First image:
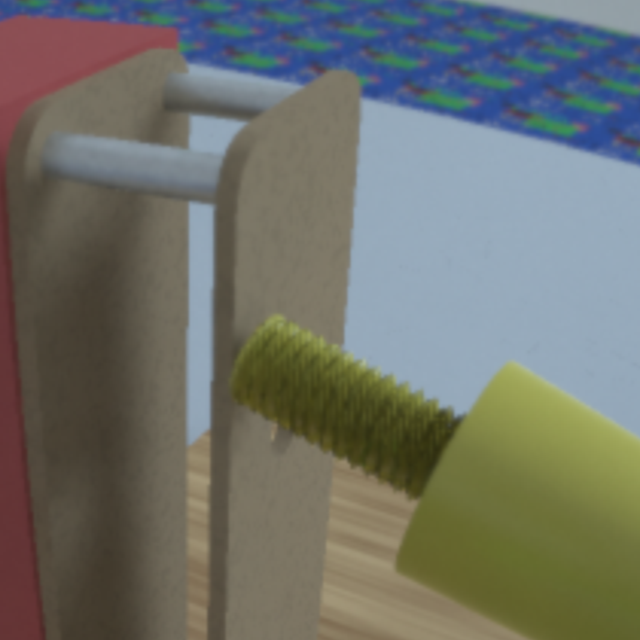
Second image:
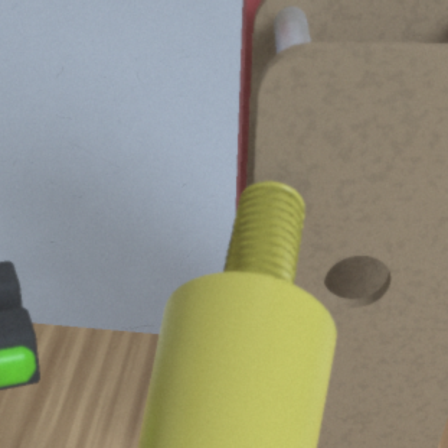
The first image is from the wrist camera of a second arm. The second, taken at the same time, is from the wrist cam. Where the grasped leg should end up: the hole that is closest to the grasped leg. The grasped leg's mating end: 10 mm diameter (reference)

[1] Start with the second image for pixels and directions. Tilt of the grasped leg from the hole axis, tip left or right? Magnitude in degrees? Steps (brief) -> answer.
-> Tip at (272, 205)
30 mm back along its center line: (240, 375)
If it were straight, that would be at (282, 346)
The difference has a component of 49.5 px left
At about 8.19 px/mm, that's 49.5 / 8.19 = 6.0 mm
Its tail end leans asin(6.0 / 30) = 12° that way, so its tip points right
Answer: 12 deg right

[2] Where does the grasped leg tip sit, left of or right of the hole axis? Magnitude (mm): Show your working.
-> Tip at (272, 205), hole at (357, 282)
Gap along the axis ≈ 1.3 mm
Pushed straight in, it lands at (271, 199)
Its miss has a component of 73.3 px left
Scale that way ≈ 6.6 px/mm
Offset = 73.3 / 6.6 = 11.1 mm
Answer: 11.1 mm left

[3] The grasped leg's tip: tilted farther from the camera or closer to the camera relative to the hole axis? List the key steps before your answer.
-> Tip at (272, 205)
30 mm back along its center line: (240, 375)
If it were straight, that would be at (282, 346)
The difference has a component of 29.9 px farther from the camera
At about 5.94 px/mm, that's 29.9 / 5.94 = 5.0 mm
Its tail end leans asin(5.0 / 30) = 10° that way, so its tip points closer to the camera
Answer: closer

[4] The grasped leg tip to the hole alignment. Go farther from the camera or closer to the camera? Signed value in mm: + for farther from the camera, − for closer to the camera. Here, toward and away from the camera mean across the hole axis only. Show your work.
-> The second image: tip at (272, 205), hole at (357, 282)
The first image: tip at (255, 357), hole at (287, 414)
Let g be the gap along the axis, d the offset away from the second image's camera, and s the offset to the right in the second image
s ≈ -11.1 mm
In the second image it looks -13.5 mm out along the axis: 0.64 g + 0.77 d + 0.05 s = -13.5
In the first image it looks -4.4 mm out along the axis: 0.96 g + 0.19 d + 0.2 s = -4.4
Solving: g = 1.3 mm, d = -17.9 mm
Answer: 17.9
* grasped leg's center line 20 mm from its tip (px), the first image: (432, 454)
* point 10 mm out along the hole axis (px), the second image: (365, 323)
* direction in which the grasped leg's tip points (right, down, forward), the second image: [0.18, -0.82, 0.54]
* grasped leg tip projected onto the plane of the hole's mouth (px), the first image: (243, 354)
